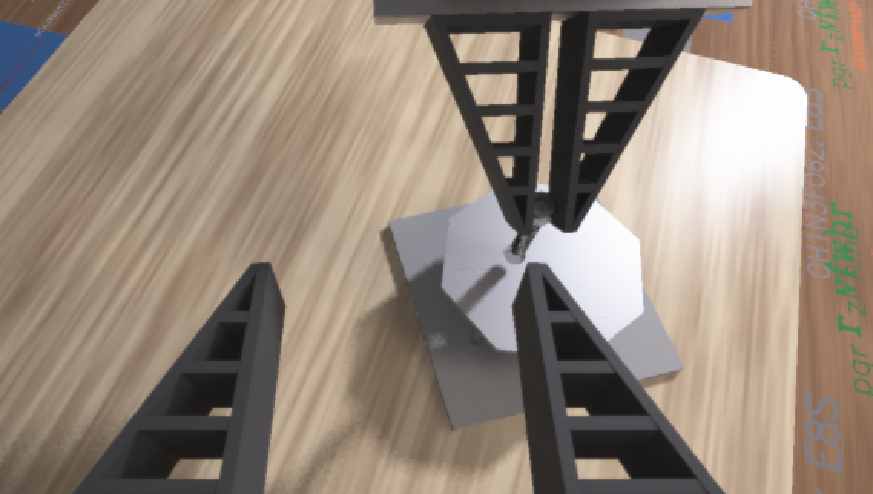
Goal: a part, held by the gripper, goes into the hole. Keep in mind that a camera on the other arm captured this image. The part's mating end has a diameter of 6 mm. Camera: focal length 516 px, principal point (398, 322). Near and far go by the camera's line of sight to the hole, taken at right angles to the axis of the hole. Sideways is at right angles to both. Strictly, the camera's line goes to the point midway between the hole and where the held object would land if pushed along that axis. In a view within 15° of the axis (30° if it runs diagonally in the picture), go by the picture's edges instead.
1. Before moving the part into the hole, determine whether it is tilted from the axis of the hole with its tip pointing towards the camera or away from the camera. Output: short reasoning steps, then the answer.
If it were straight, the part would be seen about 34° from end-on
It's seen about 24° from end-on
Its back end leans 34 - 24 = 10° towards the camera, so its tip points away from the camera
=> away

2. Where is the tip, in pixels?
(518, 248)

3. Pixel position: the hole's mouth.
(513, 254)

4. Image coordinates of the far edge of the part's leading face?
(521, 242)

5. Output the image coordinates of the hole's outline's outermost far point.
(516, 247)

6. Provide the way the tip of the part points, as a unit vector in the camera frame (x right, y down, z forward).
[0.03, 0.22, 0.97]

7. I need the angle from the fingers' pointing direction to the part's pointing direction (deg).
53°

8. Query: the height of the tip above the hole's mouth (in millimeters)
4.7 mm

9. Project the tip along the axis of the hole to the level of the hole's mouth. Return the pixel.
(515, 255)
